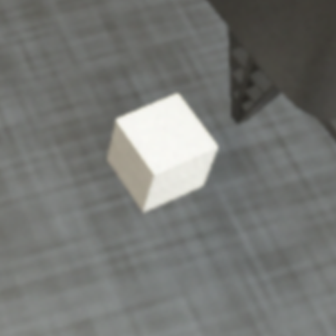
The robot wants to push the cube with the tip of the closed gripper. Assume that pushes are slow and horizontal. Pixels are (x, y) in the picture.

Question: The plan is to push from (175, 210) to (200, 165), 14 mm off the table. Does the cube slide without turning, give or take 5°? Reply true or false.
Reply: false
